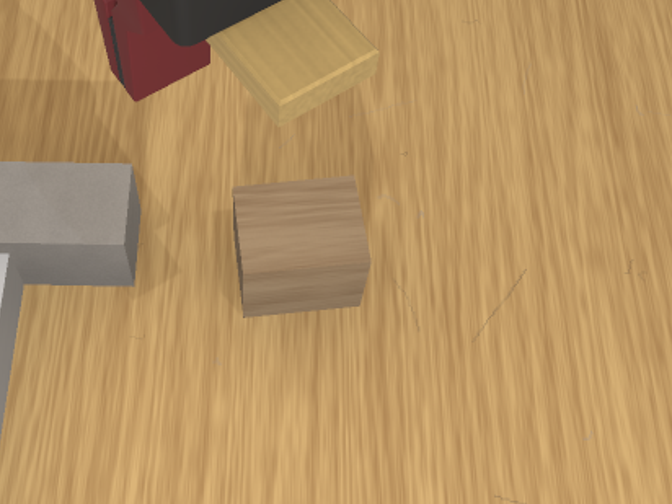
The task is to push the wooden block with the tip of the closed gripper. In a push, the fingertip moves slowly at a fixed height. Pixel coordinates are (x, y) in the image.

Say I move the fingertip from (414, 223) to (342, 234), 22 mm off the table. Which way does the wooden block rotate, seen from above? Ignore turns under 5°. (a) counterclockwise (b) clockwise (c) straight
c
